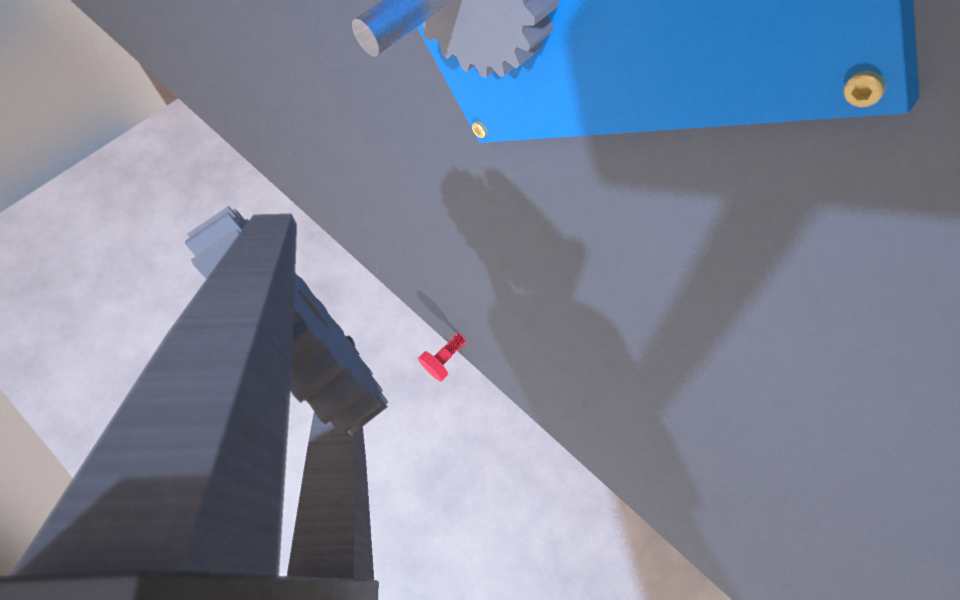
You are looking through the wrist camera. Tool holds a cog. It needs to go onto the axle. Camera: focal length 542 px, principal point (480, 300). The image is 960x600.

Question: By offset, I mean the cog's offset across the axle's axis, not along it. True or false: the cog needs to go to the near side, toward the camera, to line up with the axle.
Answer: False

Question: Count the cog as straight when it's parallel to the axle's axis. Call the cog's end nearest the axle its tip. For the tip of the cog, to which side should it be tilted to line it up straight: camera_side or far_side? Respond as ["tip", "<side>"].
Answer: ["tip", "far_side"]

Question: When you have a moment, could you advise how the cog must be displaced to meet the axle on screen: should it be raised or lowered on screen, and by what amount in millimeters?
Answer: Raised, 36.2 mm
